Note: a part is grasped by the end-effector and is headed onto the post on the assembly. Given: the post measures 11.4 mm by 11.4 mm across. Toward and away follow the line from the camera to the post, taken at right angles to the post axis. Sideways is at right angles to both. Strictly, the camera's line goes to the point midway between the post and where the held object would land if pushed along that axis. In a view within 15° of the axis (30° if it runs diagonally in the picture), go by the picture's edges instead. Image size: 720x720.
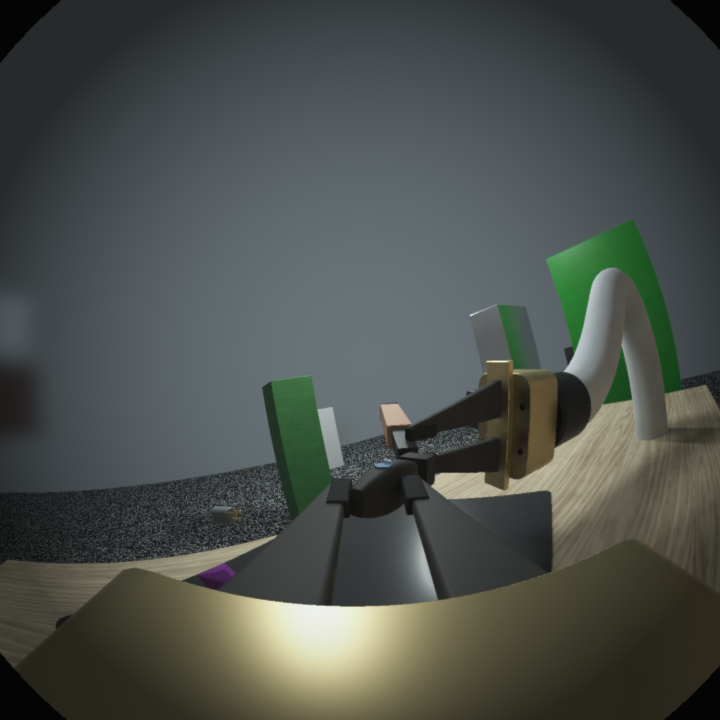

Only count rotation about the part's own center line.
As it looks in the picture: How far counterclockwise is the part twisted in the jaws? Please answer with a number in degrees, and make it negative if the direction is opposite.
-3
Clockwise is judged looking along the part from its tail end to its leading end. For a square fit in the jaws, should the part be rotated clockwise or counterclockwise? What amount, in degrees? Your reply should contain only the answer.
counterclockwise, 3°
